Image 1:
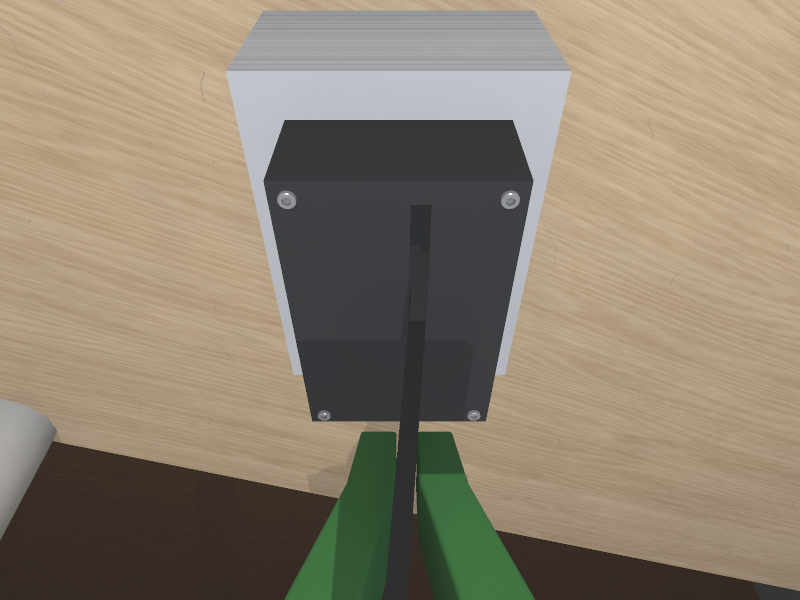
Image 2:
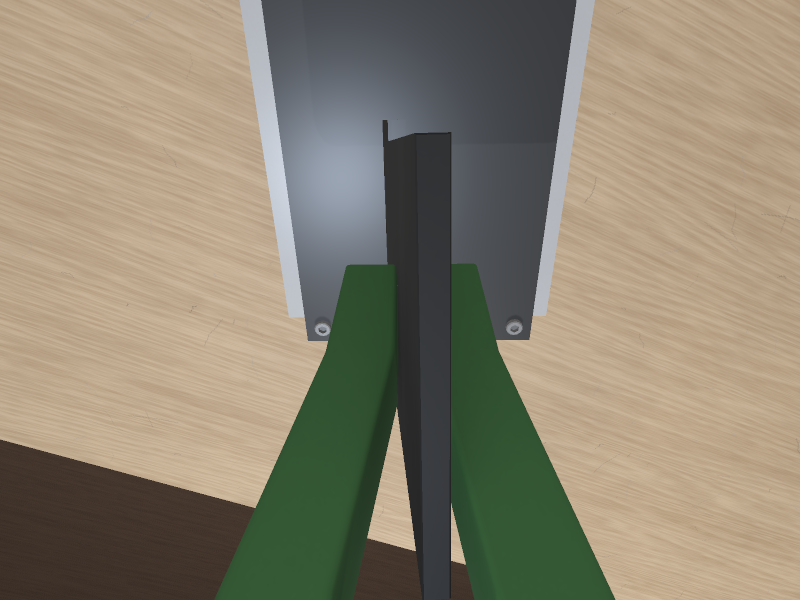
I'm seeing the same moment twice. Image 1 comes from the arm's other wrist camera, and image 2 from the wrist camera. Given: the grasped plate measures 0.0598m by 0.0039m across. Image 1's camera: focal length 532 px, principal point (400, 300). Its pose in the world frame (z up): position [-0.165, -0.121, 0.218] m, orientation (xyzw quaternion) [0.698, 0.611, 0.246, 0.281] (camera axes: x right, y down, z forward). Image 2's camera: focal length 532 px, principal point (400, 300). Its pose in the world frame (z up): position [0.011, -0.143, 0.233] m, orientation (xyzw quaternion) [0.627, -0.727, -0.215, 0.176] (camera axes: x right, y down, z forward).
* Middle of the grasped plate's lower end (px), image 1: (420, 309)
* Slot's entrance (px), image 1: (418, 288)
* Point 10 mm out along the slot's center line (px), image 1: (419, 310)
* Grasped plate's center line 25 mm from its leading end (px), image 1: (414, 390)
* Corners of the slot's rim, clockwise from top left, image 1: (410, 205), (431, 205), (424, 352), (408, 352)
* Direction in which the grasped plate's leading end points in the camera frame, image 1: [0.09, -0.87, 0.49]
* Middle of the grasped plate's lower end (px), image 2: (395, 259)
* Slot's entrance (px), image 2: (396, 231)
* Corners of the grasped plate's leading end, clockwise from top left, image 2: (384, 142), (399, 142), (404, 363), (391, 363)
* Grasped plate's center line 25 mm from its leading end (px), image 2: (401, 281)
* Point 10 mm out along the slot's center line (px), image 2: (395, 247)
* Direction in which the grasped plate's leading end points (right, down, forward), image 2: [-0.07, -0.27, 0.96]
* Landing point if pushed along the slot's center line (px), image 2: (396, 239)
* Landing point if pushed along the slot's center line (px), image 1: (419, 282)

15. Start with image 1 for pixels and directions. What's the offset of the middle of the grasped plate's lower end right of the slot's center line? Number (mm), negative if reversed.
0

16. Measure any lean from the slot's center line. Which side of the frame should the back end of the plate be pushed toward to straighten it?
Right

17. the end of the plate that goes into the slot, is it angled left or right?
right

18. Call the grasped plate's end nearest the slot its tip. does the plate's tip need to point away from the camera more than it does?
yes

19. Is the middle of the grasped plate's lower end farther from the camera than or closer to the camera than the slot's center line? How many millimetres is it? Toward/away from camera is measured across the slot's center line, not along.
2 mm closer
